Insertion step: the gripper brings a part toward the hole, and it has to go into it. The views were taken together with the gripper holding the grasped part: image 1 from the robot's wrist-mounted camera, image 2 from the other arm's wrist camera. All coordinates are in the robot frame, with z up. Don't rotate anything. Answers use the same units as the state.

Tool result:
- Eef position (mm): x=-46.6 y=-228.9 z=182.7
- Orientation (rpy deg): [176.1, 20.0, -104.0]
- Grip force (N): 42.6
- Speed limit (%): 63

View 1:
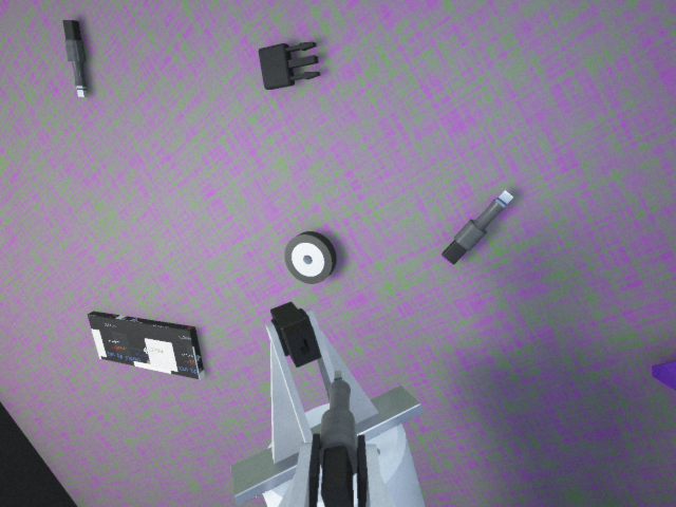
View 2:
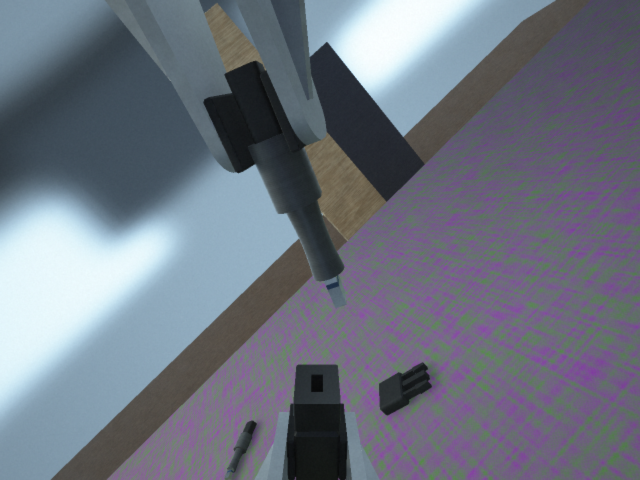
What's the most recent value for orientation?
[176.1, 20.0, -104.0]
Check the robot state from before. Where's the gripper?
x=-46.6 y=-228.9 z=182.7
